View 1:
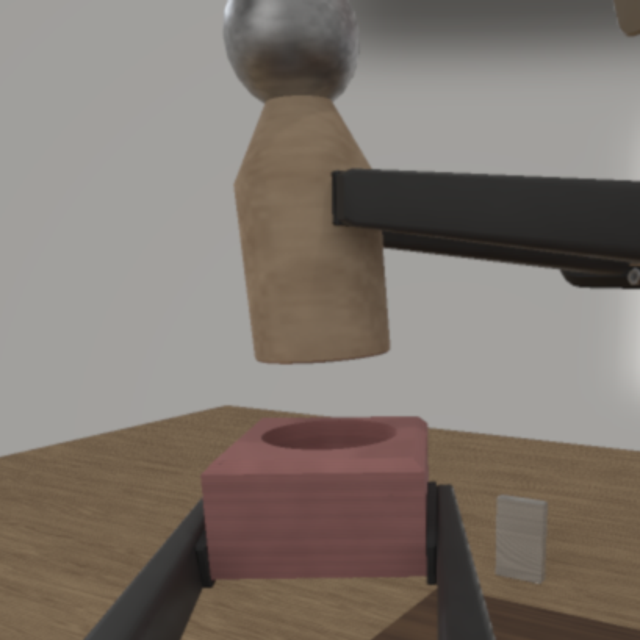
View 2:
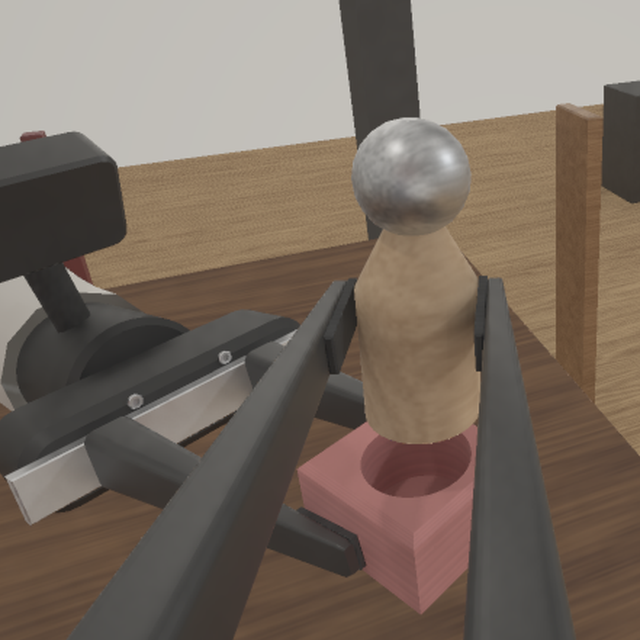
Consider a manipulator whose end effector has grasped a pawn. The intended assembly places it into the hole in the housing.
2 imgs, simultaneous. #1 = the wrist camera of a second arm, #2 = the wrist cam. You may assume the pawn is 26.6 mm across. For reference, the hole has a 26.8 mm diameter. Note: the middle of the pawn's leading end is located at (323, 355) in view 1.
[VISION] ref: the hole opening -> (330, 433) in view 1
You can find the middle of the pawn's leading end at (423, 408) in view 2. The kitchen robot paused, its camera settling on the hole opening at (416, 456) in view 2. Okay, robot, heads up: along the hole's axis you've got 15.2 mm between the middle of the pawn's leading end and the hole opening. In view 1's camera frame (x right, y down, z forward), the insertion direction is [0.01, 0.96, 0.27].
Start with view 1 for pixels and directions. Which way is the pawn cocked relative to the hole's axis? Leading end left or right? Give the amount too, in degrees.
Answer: 3° right

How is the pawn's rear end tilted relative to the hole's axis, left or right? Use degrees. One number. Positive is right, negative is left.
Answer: -3

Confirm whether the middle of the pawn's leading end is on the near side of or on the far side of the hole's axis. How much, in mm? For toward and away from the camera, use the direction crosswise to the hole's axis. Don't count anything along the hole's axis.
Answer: 3.3 mm to the far side

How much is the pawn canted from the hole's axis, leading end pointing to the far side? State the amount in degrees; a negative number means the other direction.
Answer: 0
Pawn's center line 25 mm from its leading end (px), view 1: (310, 222)
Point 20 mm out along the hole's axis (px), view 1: (324, 331)
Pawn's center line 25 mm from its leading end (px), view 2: (418, 313)
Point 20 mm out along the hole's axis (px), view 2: (409, 388)
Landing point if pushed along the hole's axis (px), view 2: (428, 459)
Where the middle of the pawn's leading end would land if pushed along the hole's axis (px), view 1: (327, 430)
